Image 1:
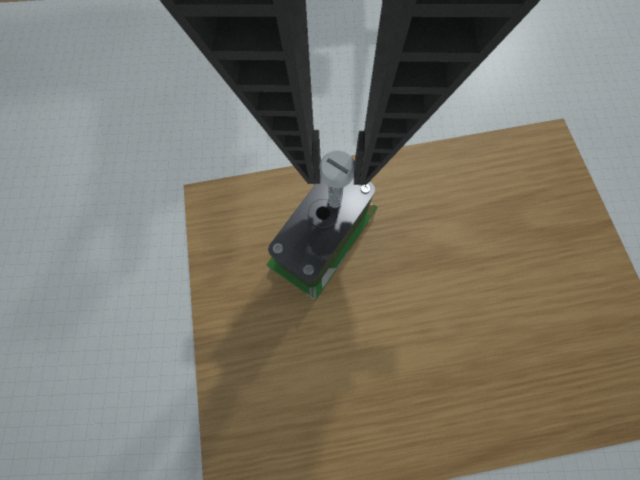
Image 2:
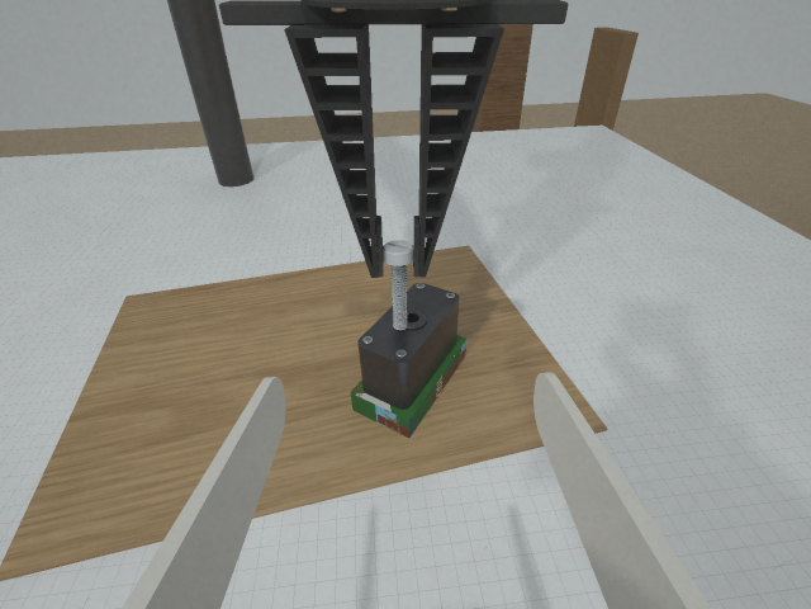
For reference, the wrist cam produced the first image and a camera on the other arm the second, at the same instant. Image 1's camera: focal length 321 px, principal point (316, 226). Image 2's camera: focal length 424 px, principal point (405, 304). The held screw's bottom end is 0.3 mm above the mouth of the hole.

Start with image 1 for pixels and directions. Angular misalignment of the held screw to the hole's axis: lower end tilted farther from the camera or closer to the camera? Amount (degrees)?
Farther, 3 deg
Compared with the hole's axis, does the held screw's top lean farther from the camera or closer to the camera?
Closer
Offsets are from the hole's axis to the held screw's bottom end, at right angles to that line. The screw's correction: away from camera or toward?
Toward the camera.
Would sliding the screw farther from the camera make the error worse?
Yes
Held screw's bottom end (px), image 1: (334, 201)
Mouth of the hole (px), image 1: (322, 213)
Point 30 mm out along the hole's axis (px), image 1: (322, 192)
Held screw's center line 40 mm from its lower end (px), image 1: (337, 173)
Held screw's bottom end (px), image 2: (400, 326)
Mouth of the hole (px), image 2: (411, 317)
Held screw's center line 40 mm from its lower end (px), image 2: (398, 261)
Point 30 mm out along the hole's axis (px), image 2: (411, 272)
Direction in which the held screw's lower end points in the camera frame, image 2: [0.02, 0.83, 0.56]
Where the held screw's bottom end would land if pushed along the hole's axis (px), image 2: (400, 326)
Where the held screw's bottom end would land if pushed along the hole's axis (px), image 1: (334, 201)
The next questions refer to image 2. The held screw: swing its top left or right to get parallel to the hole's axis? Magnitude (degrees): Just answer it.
0 deg
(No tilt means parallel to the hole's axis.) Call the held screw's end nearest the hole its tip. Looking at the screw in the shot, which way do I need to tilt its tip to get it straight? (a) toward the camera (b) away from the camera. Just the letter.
b
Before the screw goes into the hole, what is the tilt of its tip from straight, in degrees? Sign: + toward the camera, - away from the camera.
+3°
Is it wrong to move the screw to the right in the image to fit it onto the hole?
No
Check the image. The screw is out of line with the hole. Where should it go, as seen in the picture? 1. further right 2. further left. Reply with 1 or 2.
1
